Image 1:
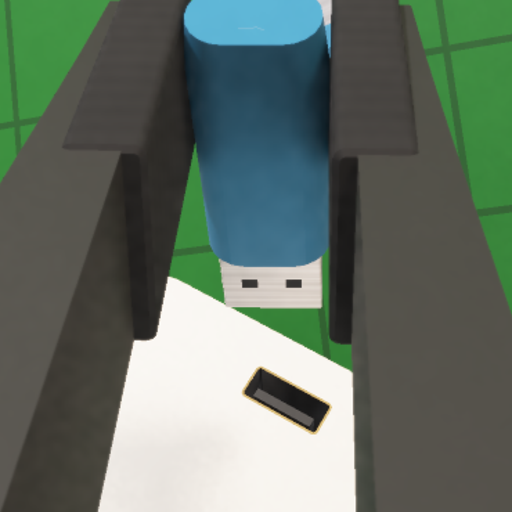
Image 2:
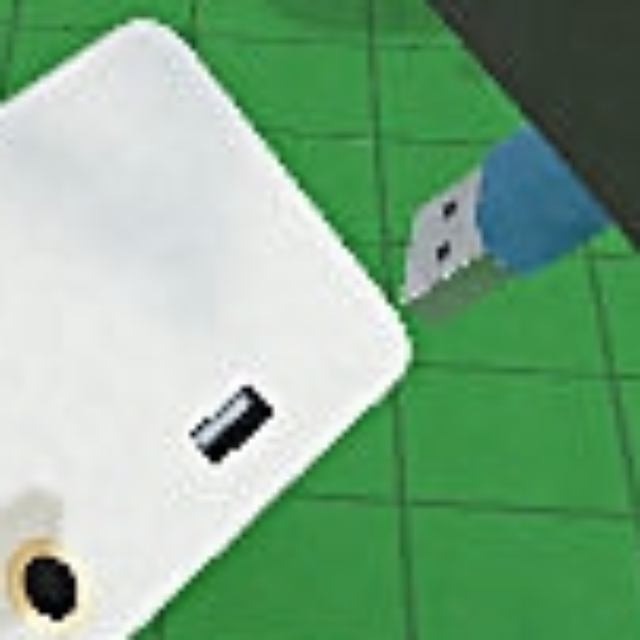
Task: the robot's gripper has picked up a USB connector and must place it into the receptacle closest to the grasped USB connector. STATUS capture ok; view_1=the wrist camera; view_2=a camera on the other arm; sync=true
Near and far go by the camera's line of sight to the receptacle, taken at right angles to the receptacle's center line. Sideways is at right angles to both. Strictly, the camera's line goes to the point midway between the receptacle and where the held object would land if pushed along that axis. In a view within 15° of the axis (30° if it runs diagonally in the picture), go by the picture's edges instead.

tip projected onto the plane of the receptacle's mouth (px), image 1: (278, 412)
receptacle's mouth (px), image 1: (286, 399)
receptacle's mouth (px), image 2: (232, 424)
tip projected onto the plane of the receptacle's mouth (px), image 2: (219, 407)
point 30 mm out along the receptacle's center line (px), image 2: (412, 305)
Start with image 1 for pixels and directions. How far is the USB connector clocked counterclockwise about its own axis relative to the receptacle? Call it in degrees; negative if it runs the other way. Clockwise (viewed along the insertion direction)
+29
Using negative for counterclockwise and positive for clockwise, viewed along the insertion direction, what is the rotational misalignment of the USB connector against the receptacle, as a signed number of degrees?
-29°
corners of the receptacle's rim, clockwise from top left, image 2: (186, 434), (249, 379), (276, 413), (214, 470)
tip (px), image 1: (274, 292)
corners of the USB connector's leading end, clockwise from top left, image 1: (227, 276), (322, 277), (322, 308), (225, 308)
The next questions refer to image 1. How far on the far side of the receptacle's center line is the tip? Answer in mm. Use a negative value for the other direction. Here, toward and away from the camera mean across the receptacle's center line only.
-2
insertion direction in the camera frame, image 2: [-0.52, 0.39, 0.76]
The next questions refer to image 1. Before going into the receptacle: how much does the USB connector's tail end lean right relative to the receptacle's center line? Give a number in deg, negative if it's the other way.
-1
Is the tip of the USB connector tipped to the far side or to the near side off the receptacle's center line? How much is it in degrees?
near side, 1°
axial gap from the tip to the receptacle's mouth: 34 mm
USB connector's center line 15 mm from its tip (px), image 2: (533, 196)
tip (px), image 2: (424, 269)
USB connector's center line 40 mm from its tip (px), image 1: (258, 78)
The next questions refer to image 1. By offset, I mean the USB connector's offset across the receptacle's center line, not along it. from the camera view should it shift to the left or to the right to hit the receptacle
to the right
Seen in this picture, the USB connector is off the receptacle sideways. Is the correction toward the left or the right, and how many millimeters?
Toward the right, 1 mm
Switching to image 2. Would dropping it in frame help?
Yes
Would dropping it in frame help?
Yes
